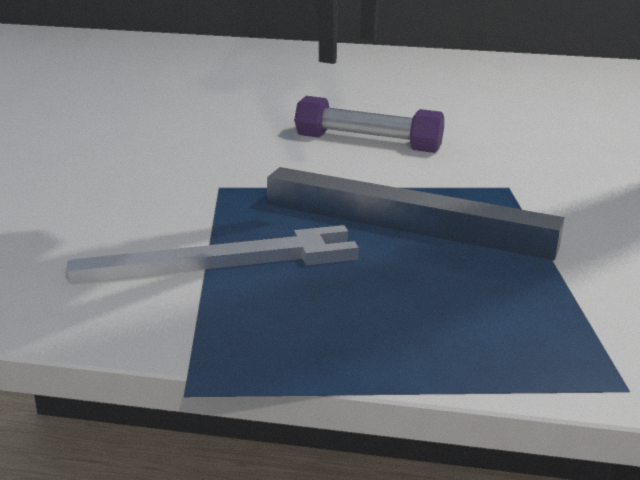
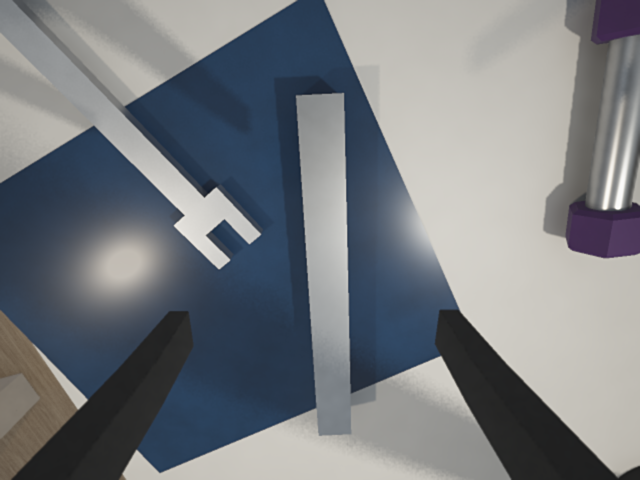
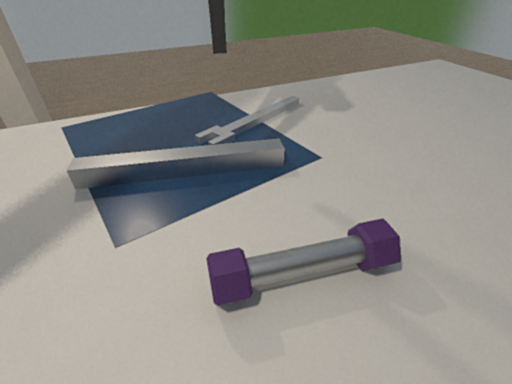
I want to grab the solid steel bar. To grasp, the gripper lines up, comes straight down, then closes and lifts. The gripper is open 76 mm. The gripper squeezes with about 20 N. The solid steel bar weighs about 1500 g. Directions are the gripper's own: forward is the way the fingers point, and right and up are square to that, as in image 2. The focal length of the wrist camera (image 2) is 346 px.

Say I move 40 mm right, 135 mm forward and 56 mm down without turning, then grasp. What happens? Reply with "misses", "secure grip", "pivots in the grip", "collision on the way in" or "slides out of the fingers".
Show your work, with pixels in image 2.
Open fingertips: (317, 286) and (421, 285)
Their height above the table: 16 mm
Way in: a finger hits the solid steel bar at (309, 302).
Answer: collision on the way in

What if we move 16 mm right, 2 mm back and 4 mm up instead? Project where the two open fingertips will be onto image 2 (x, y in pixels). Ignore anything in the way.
(239, 321) and (491, 319)

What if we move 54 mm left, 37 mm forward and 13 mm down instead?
(95, 305) and (277, 304)
